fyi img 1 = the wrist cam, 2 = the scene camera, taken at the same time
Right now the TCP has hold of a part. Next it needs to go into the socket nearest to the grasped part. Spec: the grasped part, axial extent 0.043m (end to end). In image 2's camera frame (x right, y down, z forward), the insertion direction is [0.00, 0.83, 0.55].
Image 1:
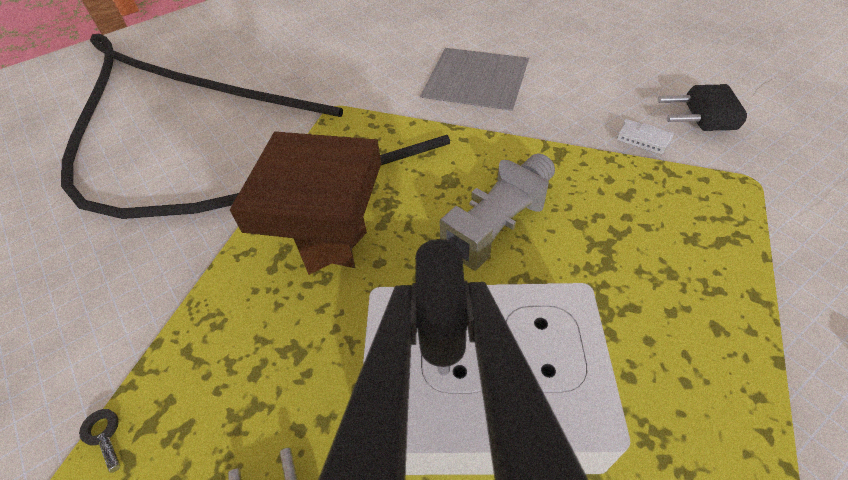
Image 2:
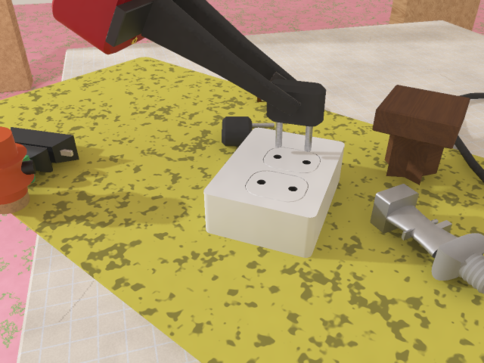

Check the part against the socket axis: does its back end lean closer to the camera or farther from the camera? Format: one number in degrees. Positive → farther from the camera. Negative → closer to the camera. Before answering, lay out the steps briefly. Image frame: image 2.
If it were straight, the part would be seen about 61° from end-on
It's seen about 61° from end-on
Its back end leans 61 - 61 = 0°
So: 0
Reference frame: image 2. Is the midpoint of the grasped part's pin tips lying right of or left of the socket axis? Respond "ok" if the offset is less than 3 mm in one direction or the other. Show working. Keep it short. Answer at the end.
Tip at [292, 148], socket at [291, 159]
Gap along the axis ≈ 4.6 mm
Pushed straight in, it lands at [292, 154]
Its miss has a component of 0.3 px right
Scale that way ≈ 1.58 px/mm
Offset = 0.3 / 1.58 = 0.2 mm
So: ok
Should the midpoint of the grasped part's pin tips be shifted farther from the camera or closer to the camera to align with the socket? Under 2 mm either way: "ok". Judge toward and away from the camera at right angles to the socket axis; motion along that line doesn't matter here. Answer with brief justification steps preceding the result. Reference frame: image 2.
Image 2: tip at [292, 148], socket at [291, 159]
Image 1: tip at [442, 345], socket at [458, 347]
Let g be the gap along the axis, d the offset away from image 2's camera, and s the offset to the right in image 2
s ≈ 0.2 mm
In image 2 it looks 7.1 mm out along the axis: 0.86 g + 0.5 d = 7.1
In image 1 it looks -5.9 mm across the axis (right is positive): -0.96 d - 0.28 s = -5.9
Solving: g = 4.7 mm, d = 6.1 mm
So: closer
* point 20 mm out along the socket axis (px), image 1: [459, 320]
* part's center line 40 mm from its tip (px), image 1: [440, 286]
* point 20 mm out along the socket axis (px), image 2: [294, 131]
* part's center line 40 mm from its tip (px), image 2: [296, 88]
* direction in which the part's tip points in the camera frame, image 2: [0.02, 0.84, 0.54]
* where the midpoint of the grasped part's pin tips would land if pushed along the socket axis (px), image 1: [442, 351]
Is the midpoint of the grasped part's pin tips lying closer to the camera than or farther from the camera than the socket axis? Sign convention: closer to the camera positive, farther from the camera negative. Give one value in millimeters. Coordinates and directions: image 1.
1.4
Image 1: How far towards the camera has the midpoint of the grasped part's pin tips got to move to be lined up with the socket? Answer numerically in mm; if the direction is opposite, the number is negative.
-1.4
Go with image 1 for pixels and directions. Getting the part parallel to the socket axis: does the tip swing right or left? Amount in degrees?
0°
